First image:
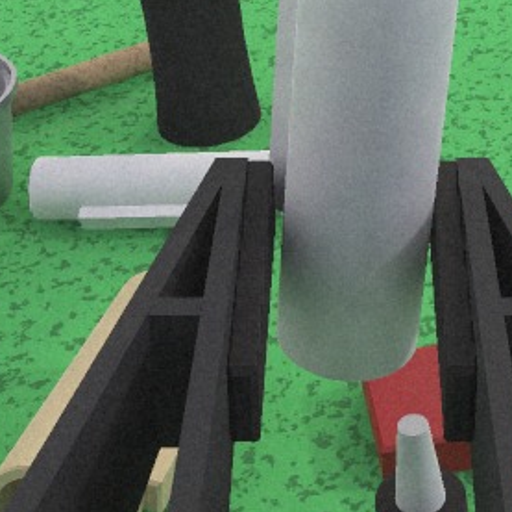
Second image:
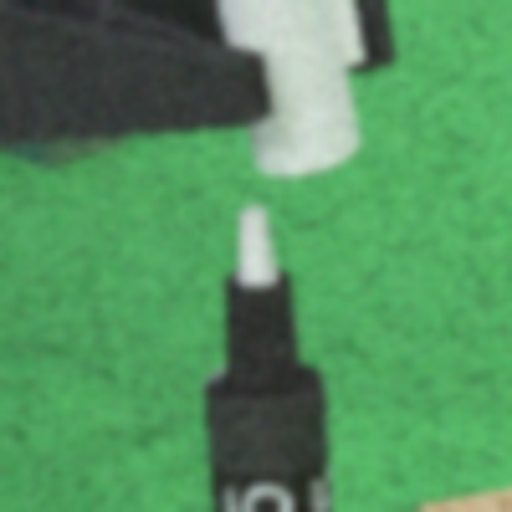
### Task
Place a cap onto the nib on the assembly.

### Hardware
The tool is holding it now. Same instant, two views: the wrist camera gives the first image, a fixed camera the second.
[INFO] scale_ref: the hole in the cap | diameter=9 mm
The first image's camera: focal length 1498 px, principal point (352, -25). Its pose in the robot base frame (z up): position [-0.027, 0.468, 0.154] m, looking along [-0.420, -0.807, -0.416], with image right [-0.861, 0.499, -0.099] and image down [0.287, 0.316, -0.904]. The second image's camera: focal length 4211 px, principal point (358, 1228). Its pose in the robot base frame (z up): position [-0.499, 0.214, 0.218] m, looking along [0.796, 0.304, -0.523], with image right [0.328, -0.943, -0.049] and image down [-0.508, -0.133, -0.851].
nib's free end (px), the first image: (412, 424)
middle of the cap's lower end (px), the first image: (346, 335)
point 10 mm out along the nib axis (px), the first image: (402, 325)
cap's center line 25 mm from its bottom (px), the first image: (371, 74)
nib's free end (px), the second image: (253, 211)
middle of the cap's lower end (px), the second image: (308, 154)
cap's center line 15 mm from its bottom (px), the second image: (279, 24)
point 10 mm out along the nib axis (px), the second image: (247, 122)
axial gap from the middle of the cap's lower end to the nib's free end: 6 mm
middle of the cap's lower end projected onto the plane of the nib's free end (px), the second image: (311, 208)
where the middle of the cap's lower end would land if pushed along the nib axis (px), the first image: (353, 394)
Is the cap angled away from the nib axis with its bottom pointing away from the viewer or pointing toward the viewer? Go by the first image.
away
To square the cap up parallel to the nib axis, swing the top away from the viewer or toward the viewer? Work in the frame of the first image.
away
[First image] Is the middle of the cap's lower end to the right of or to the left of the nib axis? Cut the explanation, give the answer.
left
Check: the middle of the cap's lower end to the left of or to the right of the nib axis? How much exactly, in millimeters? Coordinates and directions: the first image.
left, 5 mm
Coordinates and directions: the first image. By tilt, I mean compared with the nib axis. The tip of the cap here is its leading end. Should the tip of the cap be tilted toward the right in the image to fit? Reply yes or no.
yes
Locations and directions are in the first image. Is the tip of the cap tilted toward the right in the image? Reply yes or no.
no
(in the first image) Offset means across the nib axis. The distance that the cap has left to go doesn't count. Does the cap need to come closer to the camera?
Yes.
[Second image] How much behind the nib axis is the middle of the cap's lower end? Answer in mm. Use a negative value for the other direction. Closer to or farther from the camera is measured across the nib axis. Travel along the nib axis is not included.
0
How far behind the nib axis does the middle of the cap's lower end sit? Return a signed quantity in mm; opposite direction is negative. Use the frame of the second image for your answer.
0
